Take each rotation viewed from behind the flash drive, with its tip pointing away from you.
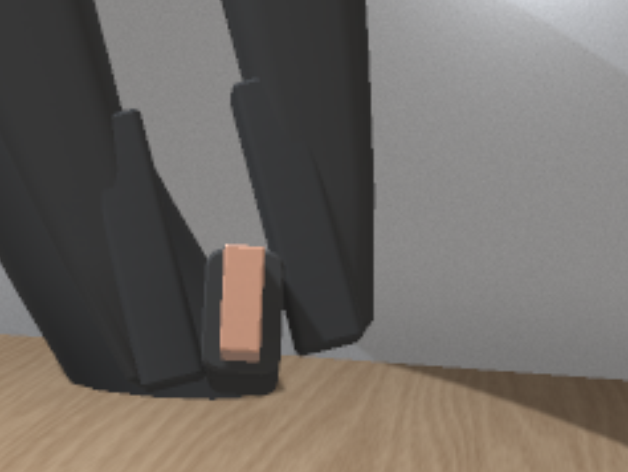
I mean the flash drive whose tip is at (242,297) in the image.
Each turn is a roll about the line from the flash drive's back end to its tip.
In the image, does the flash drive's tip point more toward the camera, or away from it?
toward

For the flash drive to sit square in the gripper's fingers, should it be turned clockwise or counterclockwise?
clockwise
